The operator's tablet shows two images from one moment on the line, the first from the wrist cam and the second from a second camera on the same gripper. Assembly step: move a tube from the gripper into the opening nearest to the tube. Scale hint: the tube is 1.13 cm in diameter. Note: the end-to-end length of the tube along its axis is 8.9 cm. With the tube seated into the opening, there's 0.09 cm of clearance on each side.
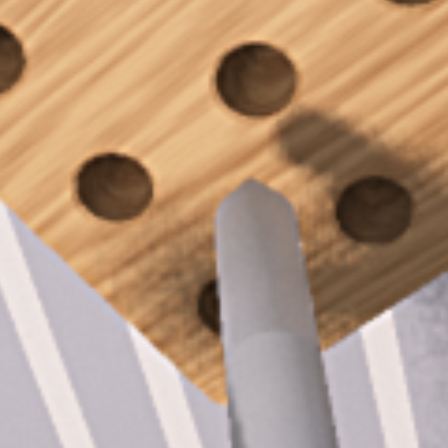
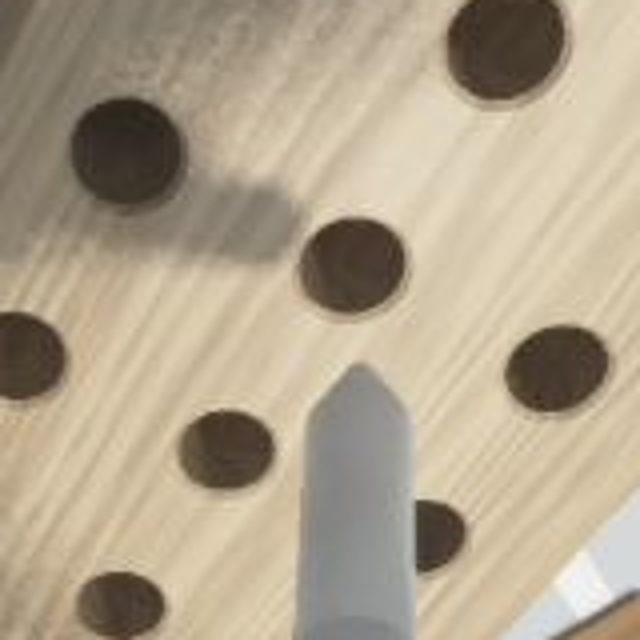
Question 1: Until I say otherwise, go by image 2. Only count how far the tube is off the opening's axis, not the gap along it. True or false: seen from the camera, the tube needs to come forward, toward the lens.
False
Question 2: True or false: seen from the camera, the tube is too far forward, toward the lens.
True
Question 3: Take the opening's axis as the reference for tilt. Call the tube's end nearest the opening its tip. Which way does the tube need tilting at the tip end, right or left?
Left
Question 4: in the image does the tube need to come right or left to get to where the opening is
right
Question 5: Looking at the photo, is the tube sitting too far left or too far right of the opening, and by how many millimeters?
Too far left, 1 mm
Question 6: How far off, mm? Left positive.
1 mm
